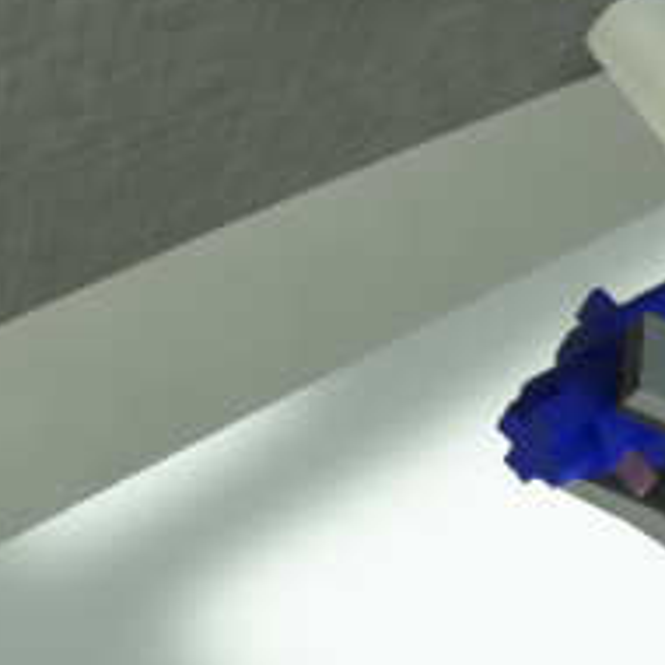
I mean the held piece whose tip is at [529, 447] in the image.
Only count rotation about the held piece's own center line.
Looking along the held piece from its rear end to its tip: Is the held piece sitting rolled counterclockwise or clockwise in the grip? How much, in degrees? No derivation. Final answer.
12 degrees clockwise

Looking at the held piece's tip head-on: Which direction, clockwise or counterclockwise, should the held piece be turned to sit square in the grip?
clockwise

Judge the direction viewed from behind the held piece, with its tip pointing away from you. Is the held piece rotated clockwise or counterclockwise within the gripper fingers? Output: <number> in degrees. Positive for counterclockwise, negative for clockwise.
-12
